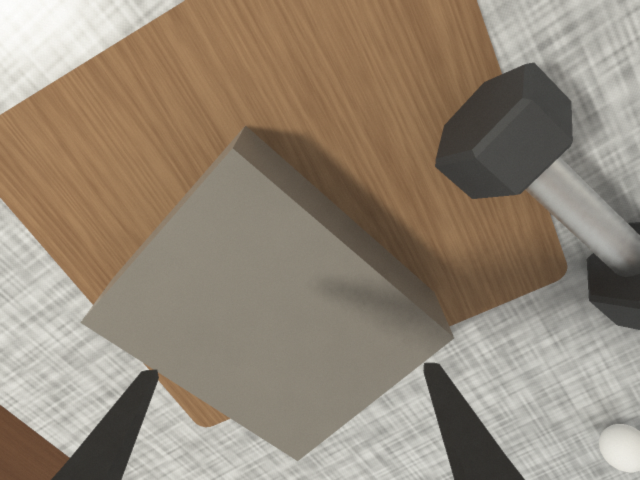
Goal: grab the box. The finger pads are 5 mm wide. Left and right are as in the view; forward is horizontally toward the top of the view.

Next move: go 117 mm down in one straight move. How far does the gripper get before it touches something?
About 90 mm
